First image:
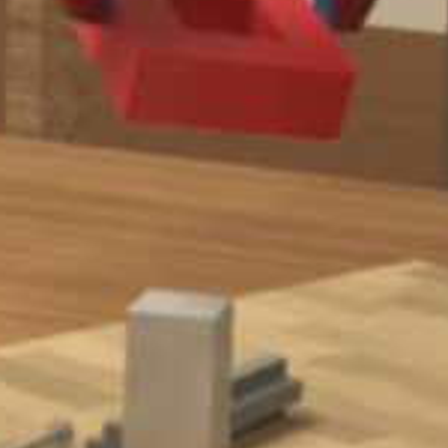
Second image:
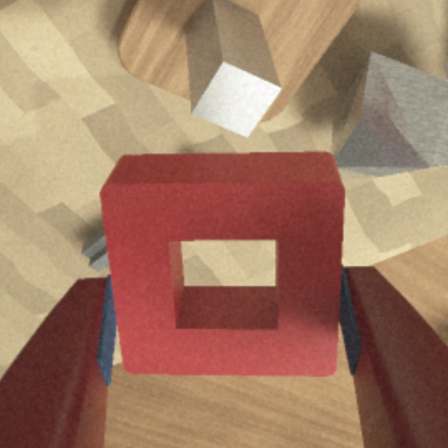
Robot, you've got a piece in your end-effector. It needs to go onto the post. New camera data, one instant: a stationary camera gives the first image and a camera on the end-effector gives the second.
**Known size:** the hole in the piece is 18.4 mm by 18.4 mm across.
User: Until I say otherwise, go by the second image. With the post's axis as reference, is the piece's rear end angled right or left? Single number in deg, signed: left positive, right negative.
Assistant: 6

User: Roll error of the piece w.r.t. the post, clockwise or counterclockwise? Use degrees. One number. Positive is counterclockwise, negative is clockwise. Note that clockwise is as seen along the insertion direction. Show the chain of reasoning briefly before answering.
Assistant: Across its leading end, its midline runs from [127, 247] to [331, 246]
Matched to the post, that would run from [137, 200] to [315, 291]
So it's rolled about 31° counterclockwise
=> 31

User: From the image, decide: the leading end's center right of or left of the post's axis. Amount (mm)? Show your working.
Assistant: Leading end at [228, 246], post at [236, 101]
Gap along the axis ≈ 38.2 mm
Pushed straight on, it lands at [214, 132]
Its miss has a component of 26.4 px left
Scale that way ≈ 4.13 px/mm
Offset = 26.4 / 4.13 = 6.4 mm
=> Left, 6.4 mm

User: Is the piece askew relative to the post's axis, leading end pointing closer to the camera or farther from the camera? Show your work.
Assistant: If it were straight, the piece would be seen about 47° from end-on
It's seen about 31° from end-on
Its rear end leans 47 - 31 = 16° closer to the camera, so its leading end points farther from the camera
=> Farther

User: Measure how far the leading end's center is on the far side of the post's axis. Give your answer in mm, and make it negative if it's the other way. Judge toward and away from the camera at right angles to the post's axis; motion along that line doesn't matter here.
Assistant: 8.2

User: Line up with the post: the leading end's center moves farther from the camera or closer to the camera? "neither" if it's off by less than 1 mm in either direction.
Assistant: Closer
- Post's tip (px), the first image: [181, 303]
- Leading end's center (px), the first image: [203, 80]
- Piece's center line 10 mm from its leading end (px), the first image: [216, 30]
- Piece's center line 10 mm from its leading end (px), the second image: [225, 275]
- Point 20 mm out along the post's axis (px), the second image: [245, 152]
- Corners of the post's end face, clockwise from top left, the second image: [223, 61], [281, 88], [247, 137], [191, 114]
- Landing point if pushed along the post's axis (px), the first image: [196, 290]
